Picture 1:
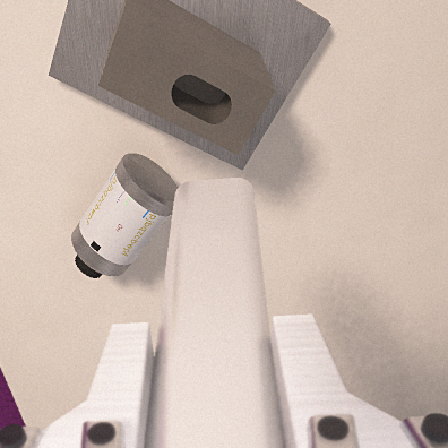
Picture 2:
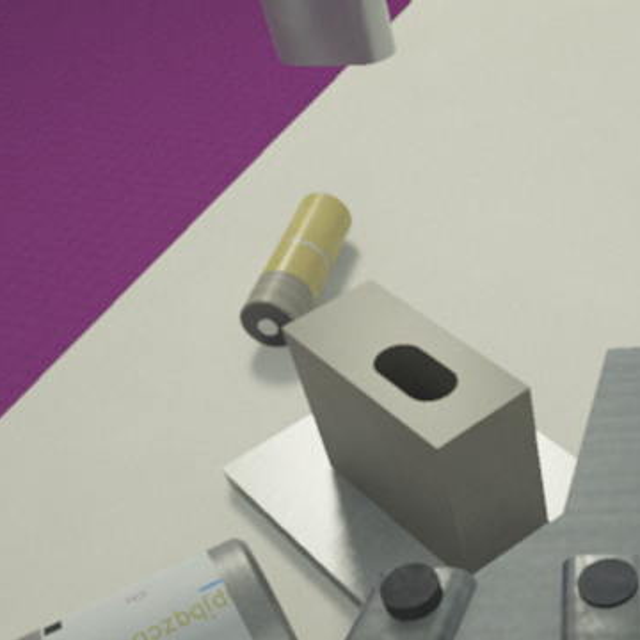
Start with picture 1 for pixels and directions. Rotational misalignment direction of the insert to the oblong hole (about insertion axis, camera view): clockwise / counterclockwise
counterclockwise
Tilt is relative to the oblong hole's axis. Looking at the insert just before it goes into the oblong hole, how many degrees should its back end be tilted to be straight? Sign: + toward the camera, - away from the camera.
-2°
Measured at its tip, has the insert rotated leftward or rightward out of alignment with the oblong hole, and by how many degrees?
Rightward, 3°
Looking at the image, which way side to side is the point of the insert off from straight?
Right
